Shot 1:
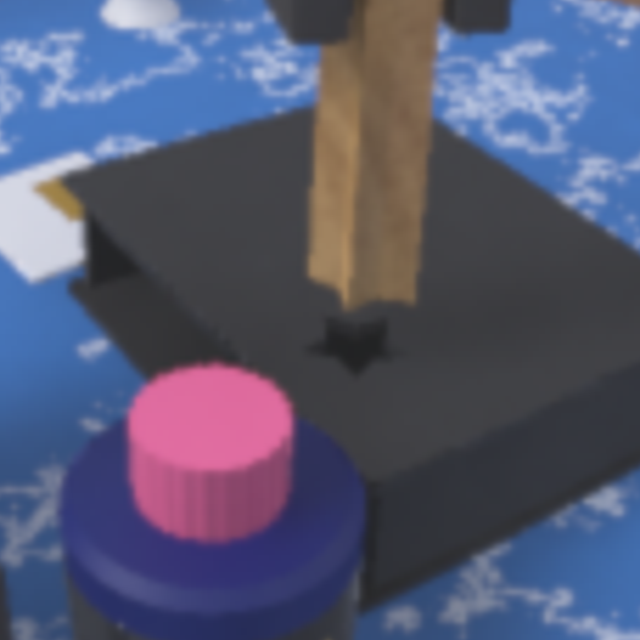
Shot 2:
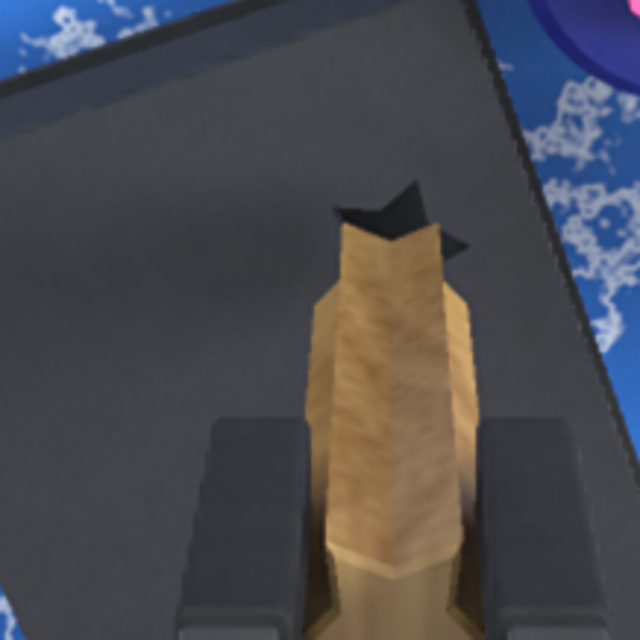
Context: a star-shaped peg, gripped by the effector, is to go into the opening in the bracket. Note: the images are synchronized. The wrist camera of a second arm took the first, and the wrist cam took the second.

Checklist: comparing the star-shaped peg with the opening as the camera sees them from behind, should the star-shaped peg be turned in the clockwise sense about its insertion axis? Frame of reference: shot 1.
No
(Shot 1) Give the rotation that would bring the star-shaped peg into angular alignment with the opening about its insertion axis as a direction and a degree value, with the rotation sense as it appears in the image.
anticlockwise 19 deg
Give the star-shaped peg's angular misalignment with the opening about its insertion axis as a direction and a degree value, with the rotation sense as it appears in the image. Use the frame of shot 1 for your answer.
clockwise 19 deg
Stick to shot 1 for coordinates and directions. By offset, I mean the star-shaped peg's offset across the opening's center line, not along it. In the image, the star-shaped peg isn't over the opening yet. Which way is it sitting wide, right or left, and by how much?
Right, 1.0 mm
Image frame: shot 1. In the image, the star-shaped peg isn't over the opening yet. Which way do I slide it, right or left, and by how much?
Left, 1.0 mm
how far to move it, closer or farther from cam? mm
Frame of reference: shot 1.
farther, 1.6 mm
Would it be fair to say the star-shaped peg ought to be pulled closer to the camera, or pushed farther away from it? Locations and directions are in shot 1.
pushed
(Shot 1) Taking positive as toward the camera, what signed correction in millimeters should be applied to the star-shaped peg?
-1.6 mm
